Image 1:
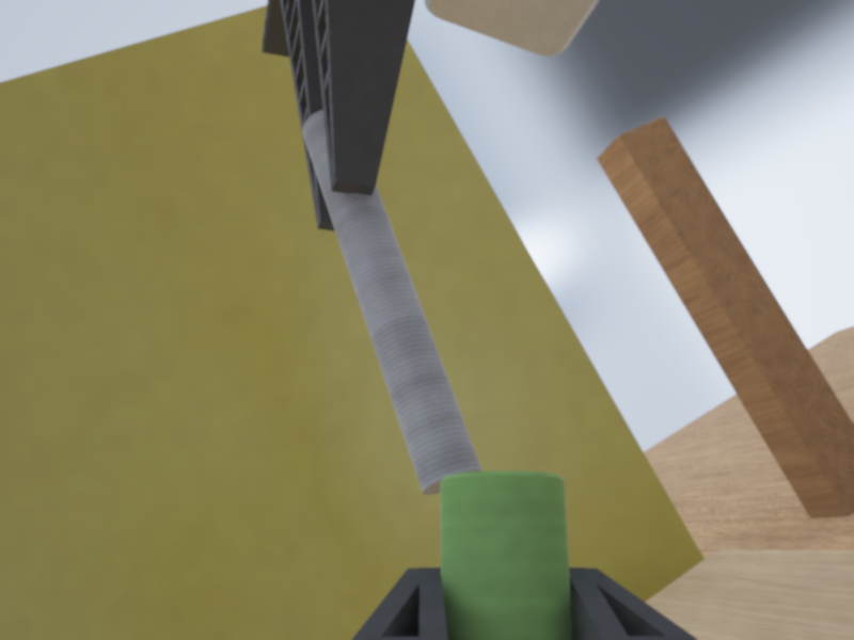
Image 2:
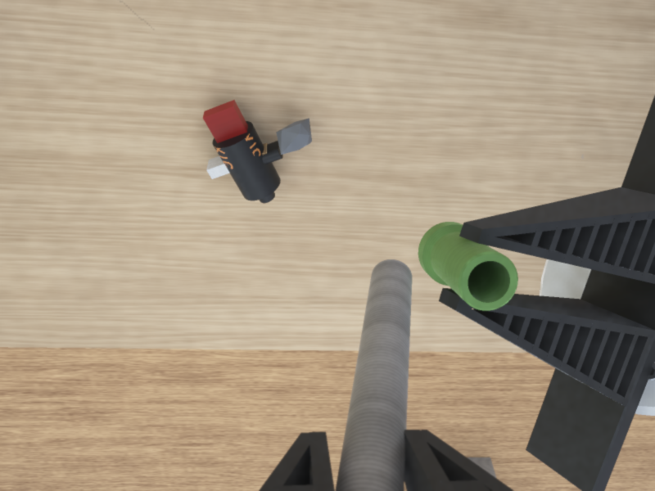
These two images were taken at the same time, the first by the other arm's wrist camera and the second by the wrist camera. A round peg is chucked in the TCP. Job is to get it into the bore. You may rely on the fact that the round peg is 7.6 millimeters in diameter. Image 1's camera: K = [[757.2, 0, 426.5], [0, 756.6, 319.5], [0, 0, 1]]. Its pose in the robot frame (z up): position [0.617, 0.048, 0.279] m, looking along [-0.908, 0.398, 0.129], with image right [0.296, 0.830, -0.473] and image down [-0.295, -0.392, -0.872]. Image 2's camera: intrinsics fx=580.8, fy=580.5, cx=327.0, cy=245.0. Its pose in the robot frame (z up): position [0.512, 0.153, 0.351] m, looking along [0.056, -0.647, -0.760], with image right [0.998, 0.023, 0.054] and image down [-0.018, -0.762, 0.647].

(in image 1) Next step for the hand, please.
Swing the round peg's rear end 19.0° right and 5.8° toward the camera, pivoting on its tip. Move the round peg 5 mm right and 18 mm toward the camera. Then slide it straight in.
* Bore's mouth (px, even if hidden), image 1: x=501, y=477
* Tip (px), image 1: x=452, y=482
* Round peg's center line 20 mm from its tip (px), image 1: x=401, y=337
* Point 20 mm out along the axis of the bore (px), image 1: x=495, y=282
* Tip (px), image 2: x=391, y=277
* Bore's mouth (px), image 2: x=488, y=281
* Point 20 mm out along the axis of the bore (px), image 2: x=530, y=312
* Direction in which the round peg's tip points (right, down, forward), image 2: [0.15, -0.44, 0.88]
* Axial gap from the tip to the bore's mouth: 1 mm
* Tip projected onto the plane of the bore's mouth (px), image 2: x=390, y=275
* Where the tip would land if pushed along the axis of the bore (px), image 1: x=452, y=494
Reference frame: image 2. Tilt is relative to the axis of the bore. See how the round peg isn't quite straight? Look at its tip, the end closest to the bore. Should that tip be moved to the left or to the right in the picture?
Left
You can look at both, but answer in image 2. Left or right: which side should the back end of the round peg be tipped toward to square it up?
Right
